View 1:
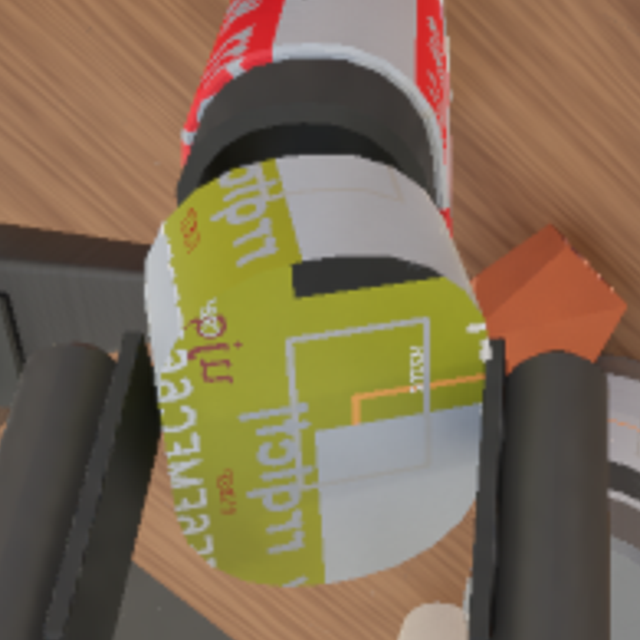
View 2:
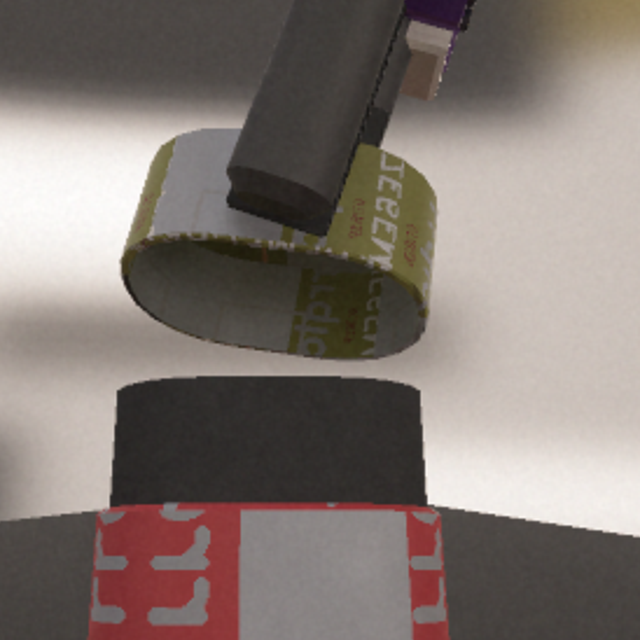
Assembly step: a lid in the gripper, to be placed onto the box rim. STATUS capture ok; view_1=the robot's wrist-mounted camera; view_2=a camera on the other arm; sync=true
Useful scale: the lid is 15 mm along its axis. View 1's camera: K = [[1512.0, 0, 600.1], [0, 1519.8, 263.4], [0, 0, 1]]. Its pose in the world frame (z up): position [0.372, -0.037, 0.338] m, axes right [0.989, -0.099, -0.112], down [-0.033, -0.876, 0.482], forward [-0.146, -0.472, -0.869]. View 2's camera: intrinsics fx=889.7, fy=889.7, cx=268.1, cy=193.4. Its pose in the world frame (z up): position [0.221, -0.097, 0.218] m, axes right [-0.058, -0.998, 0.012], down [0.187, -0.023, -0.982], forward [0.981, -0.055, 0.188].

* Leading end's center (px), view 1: x=305, y=323
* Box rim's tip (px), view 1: x=313, y=265
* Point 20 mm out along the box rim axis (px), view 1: x=296, y=374
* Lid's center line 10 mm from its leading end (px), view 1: x=323, y=395
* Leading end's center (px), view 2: x=271, y=303
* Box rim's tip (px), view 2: x=268, y=397
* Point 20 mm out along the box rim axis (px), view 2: x=268, y=230
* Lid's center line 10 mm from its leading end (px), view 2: x=285, y=232
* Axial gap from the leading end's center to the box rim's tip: 11 mm
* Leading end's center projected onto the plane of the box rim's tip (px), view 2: x=271, y=397
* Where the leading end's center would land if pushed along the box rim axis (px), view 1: x=313, y=267

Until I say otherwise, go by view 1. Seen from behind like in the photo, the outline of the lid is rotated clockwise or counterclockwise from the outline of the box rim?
clockwise

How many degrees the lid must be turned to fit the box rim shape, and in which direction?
4° counterclockwise

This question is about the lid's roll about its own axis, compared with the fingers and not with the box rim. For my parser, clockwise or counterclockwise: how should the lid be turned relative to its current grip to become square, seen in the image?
counterclockwise

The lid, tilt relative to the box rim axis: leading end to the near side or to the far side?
Near side

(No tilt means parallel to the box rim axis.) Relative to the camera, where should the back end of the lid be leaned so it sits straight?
Toward the camera

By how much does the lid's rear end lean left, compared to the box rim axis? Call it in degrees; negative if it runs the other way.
-14

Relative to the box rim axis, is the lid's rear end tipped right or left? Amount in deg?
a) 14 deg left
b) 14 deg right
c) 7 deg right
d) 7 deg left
b
